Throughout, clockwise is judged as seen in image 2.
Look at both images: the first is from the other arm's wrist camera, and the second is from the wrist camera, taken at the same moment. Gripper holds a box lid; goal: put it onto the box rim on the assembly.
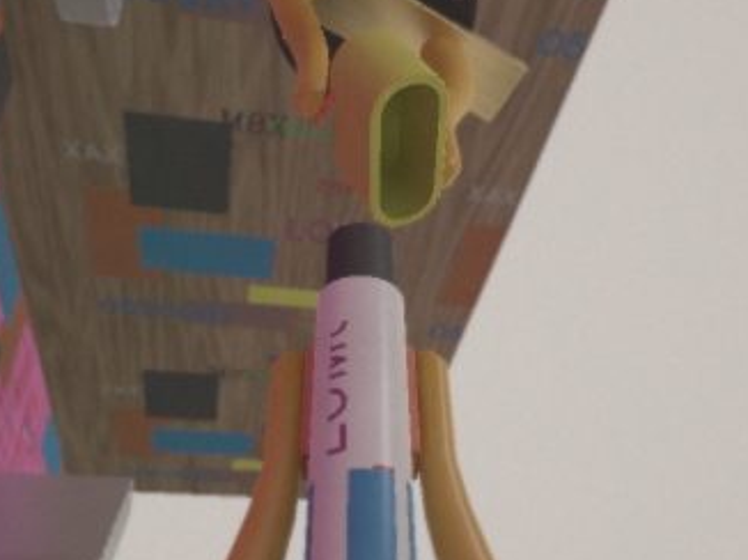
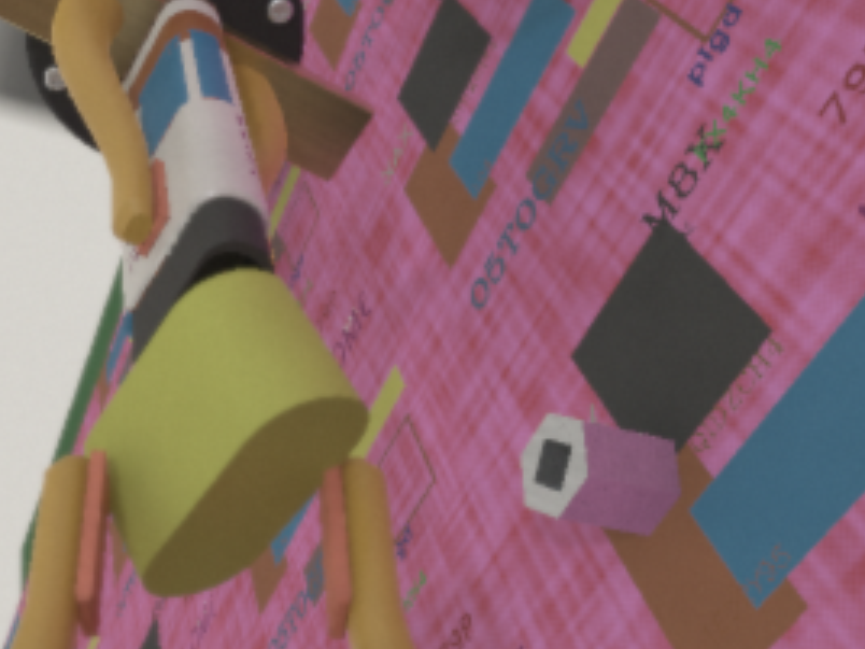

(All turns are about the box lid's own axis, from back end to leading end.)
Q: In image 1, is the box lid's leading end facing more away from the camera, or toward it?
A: toward
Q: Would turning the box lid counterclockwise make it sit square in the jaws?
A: yes
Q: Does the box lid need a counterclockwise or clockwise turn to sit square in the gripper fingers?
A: counterclockwise
